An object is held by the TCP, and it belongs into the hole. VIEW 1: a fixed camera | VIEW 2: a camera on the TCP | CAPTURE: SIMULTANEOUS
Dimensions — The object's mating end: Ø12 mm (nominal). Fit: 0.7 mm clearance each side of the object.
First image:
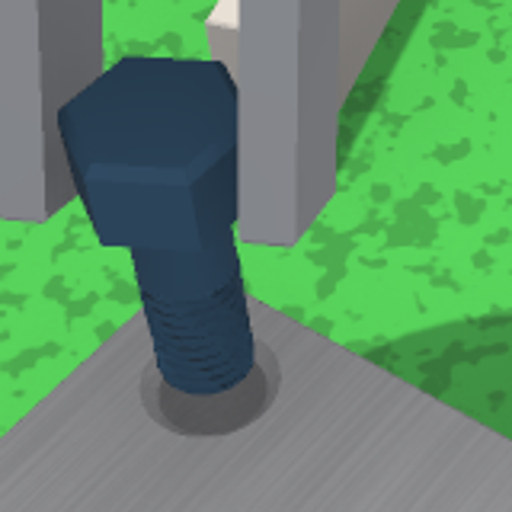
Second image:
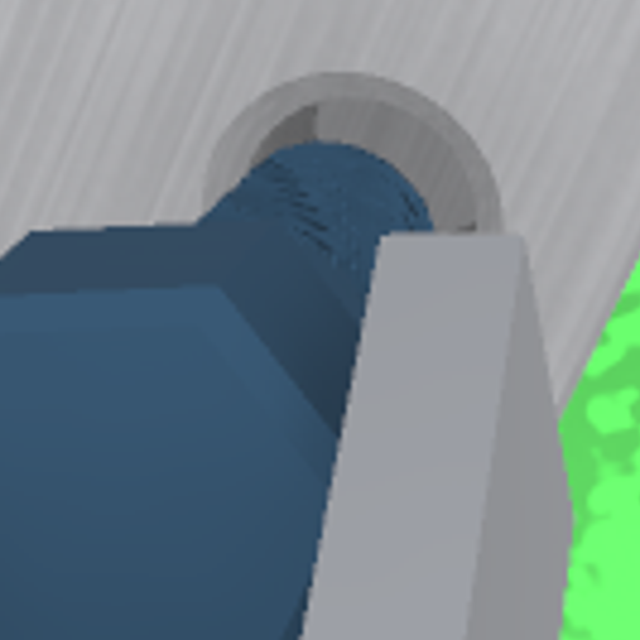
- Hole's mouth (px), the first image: (210, 381)
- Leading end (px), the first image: (207, 359)
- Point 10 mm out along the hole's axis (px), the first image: (198, 328)
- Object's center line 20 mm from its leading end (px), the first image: (182, 245)
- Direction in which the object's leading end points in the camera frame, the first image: [0.01, 0.62, 0.79]
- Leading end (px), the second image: (333, 240)
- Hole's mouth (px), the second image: (353, 220)
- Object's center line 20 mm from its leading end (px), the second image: (241, 356)
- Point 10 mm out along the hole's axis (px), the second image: (313, 270)
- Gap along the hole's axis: 4.2 mm
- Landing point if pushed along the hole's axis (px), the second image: (349, 220)
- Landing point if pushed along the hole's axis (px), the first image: (212, 381)
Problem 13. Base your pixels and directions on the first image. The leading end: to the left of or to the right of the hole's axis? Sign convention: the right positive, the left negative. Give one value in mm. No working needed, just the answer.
0.2
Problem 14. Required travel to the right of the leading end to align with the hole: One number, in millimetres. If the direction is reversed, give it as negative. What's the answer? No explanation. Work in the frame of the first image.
-0.2
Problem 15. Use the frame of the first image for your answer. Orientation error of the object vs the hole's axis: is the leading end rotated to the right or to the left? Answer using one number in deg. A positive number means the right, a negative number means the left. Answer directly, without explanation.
-0.4
